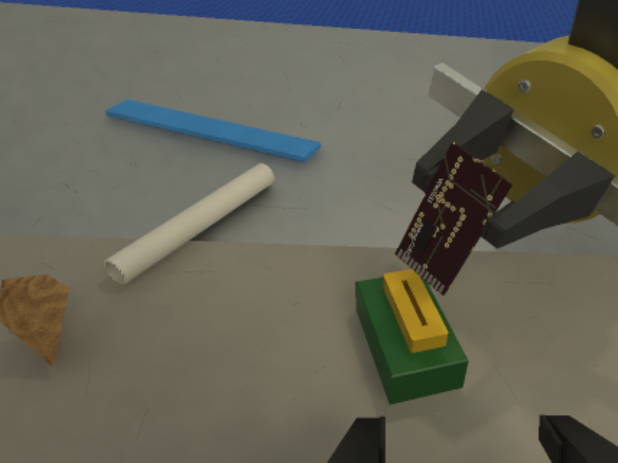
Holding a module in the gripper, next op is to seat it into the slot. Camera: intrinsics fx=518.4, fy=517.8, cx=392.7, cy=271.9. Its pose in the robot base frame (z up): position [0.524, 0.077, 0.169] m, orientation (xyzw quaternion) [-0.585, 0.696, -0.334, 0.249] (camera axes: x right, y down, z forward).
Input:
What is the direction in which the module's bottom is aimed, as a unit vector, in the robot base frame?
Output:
[-0.01, 0.36, -0.93]
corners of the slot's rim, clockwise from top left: (401, 280), (406, 280), (428, 324), (422, 326)
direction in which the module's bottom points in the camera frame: [-0.39, 0.75, 0.54]
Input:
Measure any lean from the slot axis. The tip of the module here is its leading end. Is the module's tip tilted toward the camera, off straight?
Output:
Yes.
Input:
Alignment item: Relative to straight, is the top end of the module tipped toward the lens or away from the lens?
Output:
The top end is tipped 7.0° away from the lens.
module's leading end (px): (419, 274)
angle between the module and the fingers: 68.9°
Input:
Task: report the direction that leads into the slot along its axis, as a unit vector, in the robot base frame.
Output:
[0.00, 0.00, -1.00]
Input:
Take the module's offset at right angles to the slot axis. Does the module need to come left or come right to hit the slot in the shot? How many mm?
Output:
Left, 1 mm
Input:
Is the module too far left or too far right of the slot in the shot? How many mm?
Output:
Right, 1 mm
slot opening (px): (414, 301)
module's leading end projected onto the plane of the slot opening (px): (416, 299)
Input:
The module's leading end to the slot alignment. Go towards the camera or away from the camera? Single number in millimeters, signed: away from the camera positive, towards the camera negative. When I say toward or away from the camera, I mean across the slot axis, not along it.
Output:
-2
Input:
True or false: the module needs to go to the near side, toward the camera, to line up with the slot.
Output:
True
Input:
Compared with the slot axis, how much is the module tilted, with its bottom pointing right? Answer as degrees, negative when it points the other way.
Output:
-19.8
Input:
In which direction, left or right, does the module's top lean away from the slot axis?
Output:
right
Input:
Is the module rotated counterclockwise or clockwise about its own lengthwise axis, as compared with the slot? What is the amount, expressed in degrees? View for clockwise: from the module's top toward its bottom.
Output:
31.5° counterclockwise
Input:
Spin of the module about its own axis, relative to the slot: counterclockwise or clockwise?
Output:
counterclockwise
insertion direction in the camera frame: [-0.04, 0.76, 0.65]
